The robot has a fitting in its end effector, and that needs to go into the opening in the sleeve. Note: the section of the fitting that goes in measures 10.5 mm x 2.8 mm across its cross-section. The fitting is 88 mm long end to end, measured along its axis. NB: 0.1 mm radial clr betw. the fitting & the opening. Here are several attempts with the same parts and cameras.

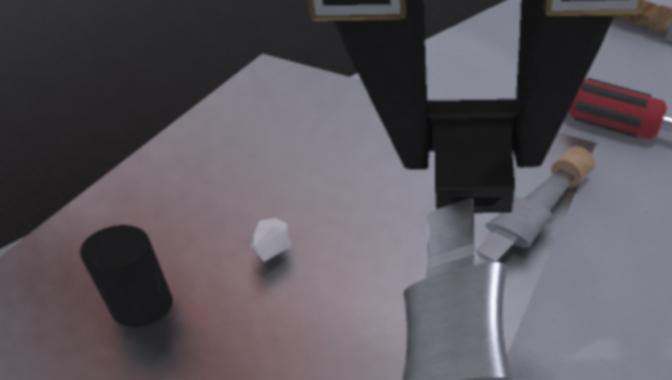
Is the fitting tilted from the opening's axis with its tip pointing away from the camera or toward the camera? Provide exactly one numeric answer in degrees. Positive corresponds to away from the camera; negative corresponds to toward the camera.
0.8

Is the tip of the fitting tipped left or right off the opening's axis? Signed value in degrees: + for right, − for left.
1.0

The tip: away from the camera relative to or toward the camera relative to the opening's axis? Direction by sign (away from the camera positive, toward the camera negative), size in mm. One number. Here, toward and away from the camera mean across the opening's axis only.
-0.4

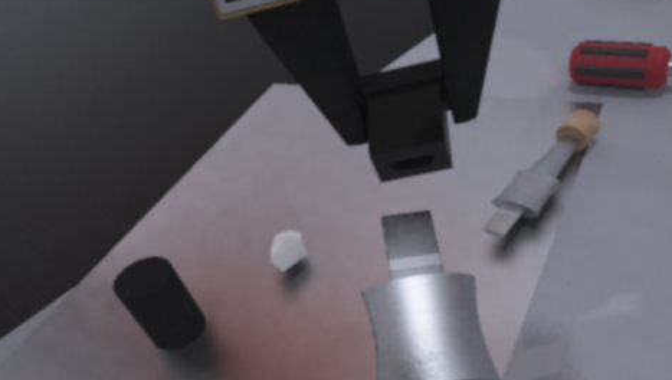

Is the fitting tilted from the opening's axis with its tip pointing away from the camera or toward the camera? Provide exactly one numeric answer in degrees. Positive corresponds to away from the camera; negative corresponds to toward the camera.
1.8

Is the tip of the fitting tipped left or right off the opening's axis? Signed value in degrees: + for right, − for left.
-5.8

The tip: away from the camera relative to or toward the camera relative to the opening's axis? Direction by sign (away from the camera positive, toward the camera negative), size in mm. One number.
3.1

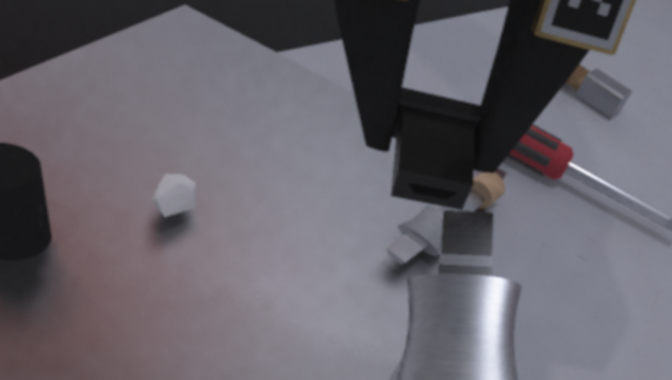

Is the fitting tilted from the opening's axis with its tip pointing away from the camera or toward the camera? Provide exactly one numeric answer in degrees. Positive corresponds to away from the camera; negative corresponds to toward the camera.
1.7

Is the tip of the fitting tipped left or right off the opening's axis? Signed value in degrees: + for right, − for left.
2.4

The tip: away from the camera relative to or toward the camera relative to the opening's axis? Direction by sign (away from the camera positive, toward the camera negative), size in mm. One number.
-0.9

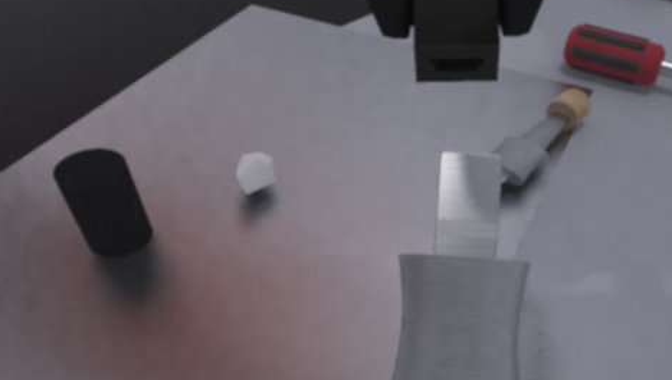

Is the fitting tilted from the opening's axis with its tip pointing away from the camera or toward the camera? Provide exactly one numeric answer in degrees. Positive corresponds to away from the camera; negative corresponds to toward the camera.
-27.4

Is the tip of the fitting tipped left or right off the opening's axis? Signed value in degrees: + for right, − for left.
5.8

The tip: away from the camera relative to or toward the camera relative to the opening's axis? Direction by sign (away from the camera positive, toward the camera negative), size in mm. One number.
-4.0

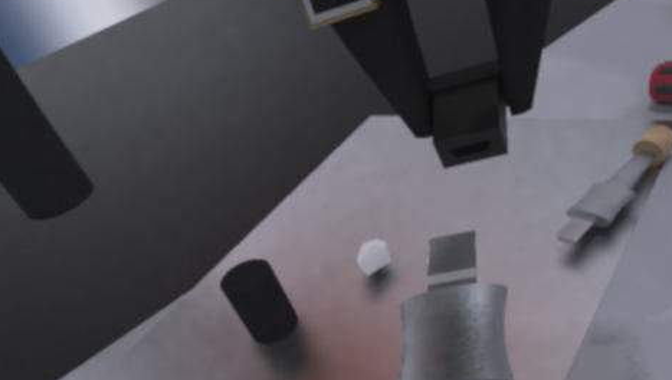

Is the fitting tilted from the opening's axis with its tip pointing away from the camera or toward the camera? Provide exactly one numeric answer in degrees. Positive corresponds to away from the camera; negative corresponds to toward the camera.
7.2

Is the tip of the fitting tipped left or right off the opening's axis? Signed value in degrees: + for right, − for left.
-0.7

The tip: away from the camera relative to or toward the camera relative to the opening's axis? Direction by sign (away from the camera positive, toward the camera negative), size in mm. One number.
2.5

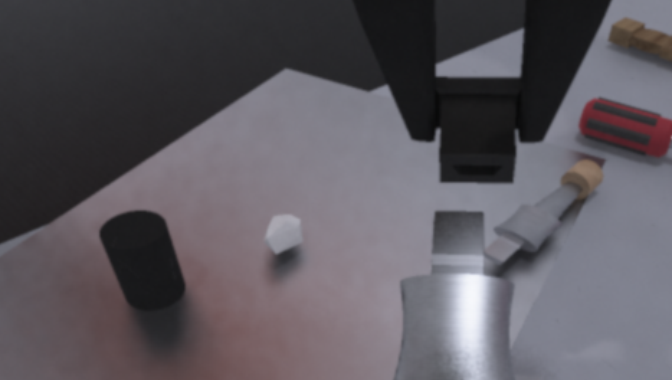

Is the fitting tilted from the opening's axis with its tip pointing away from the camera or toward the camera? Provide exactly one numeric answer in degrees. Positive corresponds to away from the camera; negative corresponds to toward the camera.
0.0

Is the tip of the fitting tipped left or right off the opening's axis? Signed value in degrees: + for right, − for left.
0.0

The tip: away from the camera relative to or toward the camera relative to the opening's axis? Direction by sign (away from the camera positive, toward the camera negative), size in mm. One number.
1.6

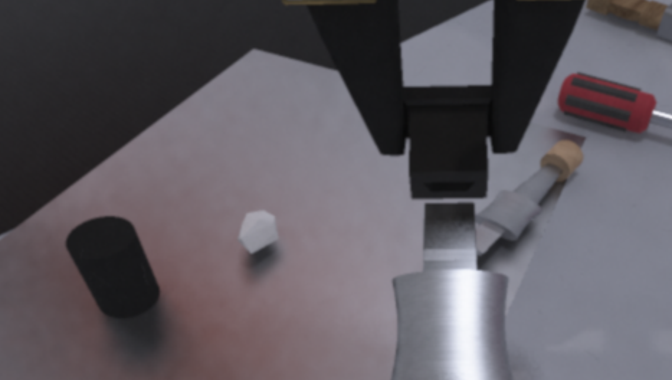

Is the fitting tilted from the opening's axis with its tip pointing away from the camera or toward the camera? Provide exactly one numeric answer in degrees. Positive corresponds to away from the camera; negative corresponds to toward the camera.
0.0

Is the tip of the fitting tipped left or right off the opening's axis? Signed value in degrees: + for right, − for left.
0.0

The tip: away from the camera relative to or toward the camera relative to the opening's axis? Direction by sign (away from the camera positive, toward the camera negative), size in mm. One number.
0.0

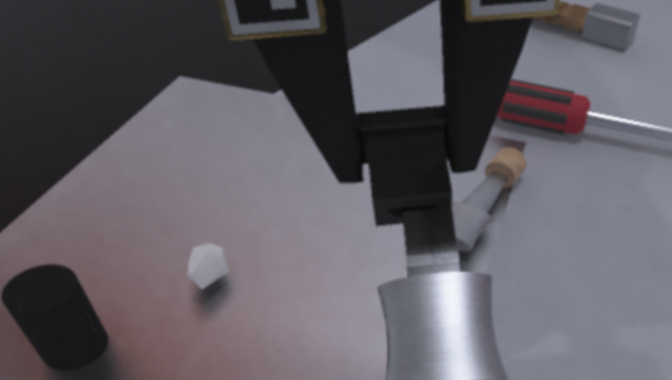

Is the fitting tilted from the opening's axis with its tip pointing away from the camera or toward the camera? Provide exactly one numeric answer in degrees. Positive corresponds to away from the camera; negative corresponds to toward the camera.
2.0

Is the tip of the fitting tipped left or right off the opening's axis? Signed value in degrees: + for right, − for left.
2.0

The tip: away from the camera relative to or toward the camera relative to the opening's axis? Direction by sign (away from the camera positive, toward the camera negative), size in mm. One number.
1.0
